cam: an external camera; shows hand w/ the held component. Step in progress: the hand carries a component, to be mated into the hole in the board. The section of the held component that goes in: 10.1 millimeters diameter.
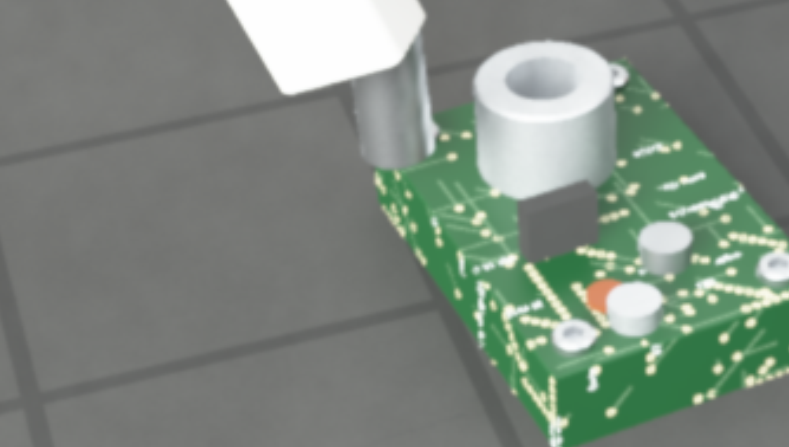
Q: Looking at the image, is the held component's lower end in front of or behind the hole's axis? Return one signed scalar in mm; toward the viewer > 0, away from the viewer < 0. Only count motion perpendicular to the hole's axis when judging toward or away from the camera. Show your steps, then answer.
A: Lower end at x=397, y=147, hole at x=543, y=78
Gap along the axis ≈ 1.6 mm
Pushed straight in, it lands at x=398, y=157
Its miss has a component of 68.6 px toward the viewer
Scale that way ≈ 3.95 px/mm
Offset = 68.6 / 3.95 = 17.4 mm
=> 17.4
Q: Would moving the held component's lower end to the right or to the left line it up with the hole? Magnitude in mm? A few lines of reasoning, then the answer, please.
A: Lower end at x=397, y=147, hole at x=543, y=78
Gap along the axis ≈ 1.6 mm
Pushed straight in, it lands at x=398, y=157
Its miss has a component of 150.0 px to the left
Scale that way ≈ 7.01 px/mm
Offset = 150.0 / 7.01 = 21.4 mm
=> 21.4 mm right
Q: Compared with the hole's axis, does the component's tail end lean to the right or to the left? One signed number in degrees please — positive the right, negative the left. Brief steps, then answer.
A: Lower end at x=397, y=147
10 mm back along its center line: x=390, y=88
If it were straight, that would be at x=392, y=88
The difference has a component of 2.5 px to the left
At about 7.32 px/mm, that's 2.5 / 7.32 = 0.3 mm
Its tail end leans asin(0.3 / 10) = 2° that way, so its lower end points to the right
=> -2
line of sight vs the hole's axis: 56°
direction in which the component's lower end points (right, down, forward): [0.02, 0.84, 0.54]
